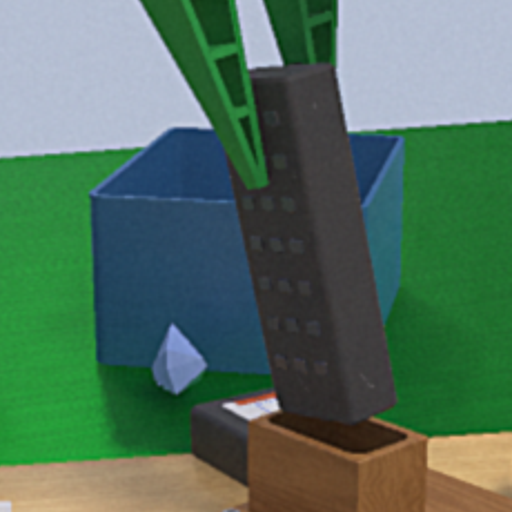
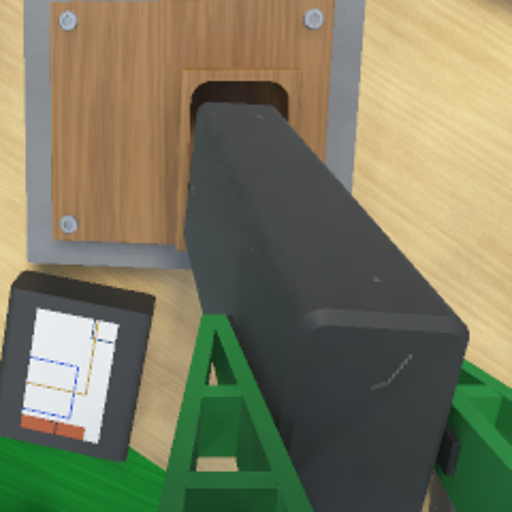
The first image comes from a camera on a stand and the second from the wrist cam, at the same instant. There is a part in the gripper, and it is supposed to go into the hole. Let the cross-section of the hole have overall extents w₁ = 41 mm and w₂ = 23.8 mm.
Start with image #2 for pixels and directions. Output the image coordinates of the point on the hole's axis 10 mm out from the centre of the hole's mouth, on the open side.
(239, 170)
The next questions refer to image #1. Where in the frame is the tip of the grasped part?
(337, 408)
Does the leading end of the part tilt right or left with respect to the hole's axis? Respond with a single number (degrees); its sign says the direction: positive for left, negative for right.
-11
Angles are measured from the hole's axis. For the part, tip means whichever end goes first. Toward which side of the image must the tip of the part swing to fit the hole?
Left
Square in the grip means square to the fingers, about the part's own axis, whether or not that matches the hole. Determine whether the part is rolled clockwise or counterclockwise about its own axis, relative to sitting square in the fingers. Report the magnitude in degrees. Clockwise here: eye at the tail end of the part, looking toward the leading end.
3 degrees clockwise
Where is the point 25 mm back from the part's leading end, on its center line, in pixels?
(321, 328)
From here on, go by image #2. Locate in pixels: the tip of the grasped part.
(228, 175)
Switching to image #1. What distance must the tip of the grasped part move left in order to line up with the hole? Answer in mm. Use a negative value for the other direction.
+0.1
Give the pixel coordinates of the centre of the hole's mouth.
(337, 427)
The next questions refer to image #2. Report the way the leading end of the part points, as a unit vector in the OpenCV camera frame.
[0.04, -0.35, 0.93]
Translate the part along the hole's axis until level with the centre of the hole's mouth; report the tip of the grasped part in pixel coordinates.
(227, 171)
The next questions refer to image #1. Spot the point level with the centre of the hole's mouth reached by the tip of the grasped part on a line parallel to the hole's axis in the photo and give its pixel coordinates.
(337, 424)
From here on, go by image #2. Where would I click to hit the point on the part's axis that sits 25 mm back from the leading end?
(247, 213)
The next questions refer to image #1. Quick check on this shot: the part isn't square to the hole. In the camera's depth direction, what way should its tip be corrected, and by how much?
Away from the camera, 2°
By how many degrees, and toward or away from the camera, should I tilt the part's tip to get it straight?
2 degrees, away from the camera.
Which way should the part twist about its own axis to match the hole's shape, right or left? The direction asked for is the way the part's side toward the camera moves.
right
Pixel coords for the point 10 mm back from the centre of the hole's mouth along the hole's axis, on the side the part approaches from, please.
(337, 396)
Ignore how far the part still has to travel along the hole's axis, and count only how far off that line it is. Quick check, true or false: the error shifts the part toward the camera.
False
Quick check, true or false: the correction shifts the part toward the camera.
True
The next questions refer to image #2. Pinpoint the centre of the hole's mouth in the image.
(237, 164)
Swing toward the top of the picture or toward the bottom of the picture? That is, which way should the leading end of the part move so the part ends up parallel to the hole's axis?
down
